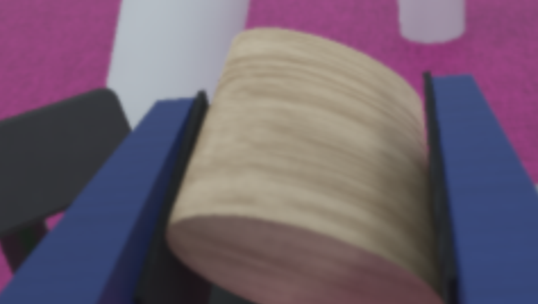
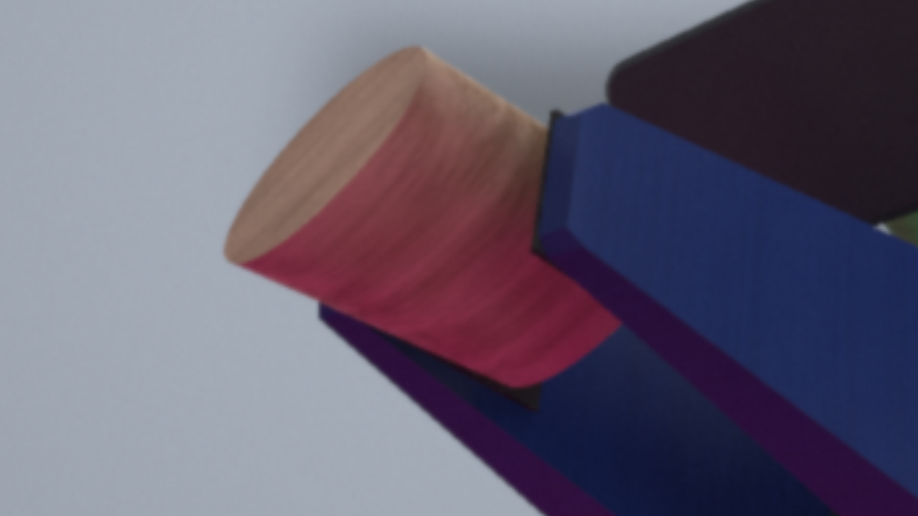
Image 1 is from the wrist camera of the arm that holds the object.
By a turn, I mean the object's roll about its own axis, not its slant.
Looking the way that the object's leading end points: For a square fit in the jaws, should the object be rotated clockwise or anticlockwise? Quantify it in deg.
29.8 degrees anticlockwise
